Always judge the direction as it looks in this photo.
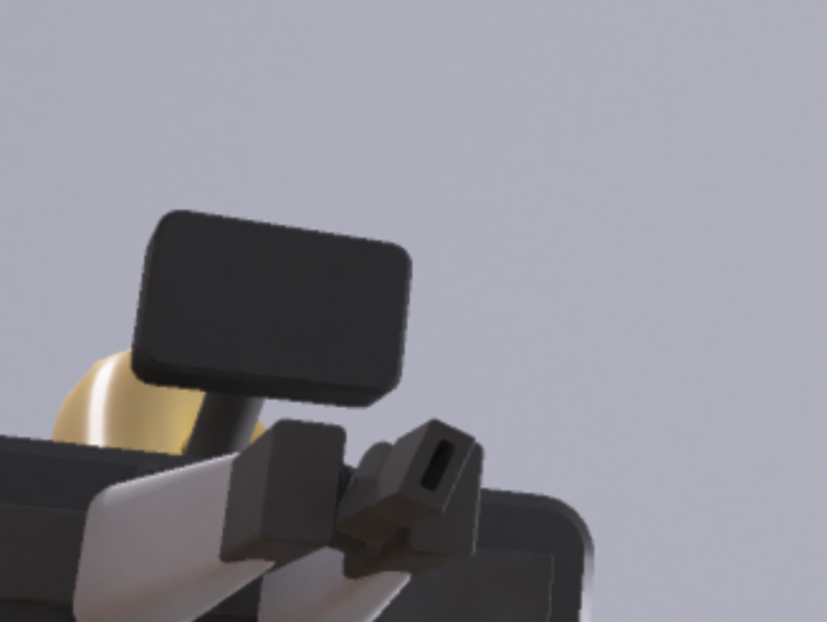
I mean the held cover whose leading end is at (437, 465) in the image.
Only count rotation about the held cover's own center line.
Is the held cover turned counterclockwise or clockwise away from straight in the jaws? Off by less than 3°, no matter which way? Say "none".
clockwise

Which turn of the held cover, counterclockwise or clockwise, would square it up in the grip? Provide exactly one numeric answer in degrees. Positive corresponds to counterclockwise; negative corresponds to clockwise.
19
